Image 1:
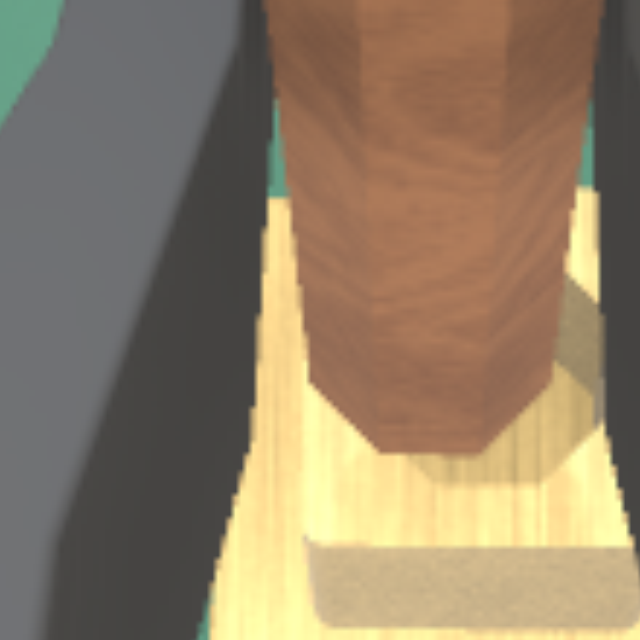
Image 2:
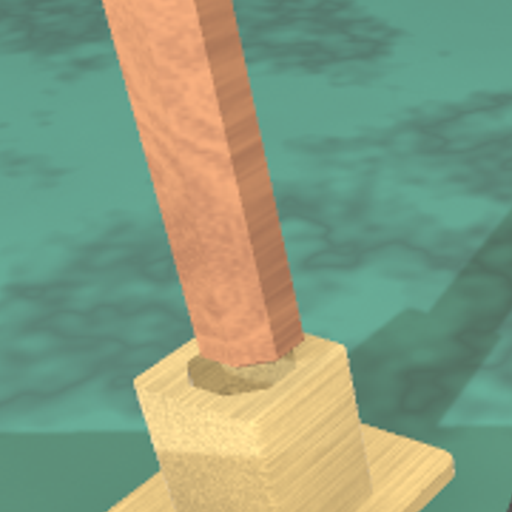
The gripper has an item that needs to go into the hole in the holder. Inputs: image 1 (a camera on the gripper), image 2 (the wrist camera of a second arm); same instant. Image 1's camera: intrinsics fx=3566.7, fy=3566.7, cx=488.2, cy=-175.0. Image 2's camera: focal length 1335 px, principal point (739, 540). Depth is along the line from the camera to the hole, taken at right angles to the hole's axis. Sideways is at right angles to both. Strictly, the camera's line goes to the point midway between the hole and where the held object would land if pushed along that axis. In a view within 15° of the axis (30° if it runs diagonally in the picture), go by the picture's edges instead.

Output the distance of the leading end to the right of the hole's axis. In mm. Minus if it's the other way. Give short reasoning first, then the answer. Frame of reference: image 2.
Leading end at (252, 341), hole at (241, 364)
Gap along the axis ≈ 5.2 mm
Pushed straight in, it lands at (259, 371)
Its miss has a component of 16.0 px to the right
Scale that way ≈ 6.94 px/mm
Offset = 16.0 / 6.94 = 2.3 mm
Final answer: 2.3
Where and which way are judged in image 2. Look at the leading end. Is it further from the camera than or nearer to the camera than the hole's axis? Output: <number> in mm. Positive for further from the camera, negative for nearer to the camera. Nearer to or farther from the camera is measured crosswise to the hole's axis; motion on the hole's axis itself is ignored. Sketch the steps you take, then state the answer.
Image 2: leading end at (252, 341), hole at (241, 364)
Image 1: leading end at (430, 339), hole at (486, 363)
Let g be the gap along the axis, d the offset away from image 2's camera, and s the offset to the right in image 2
s ≈ 2.3 mm
In image 2 it looks 3.0 mm out along the axis: 0.85 g + 0.53 d = 3.0
In image 1 it looks -3.5 mm across the axis (right is positive): 0.77 d - 0.63 s = -3.5
Solving: g = 5.2 mm, d = -2.7 mm
Final answer: -2.7
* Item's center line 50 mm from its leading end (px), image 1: (433, 74)
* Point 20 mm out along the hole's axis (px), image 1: (492, 276)
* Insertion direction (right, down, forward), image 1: [-0.02, 0.39, 0.92]
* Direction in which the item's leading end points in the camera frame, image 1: [-0.02, 0.39, 0.92]
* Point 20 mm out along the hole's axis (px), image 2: (211, 246)
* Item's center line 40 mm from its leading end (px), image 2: (187, 77)
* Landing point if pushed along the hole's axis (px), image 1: (430, 361)
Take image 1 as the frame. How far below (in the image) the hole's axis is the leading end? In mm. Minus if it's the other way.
-0.1
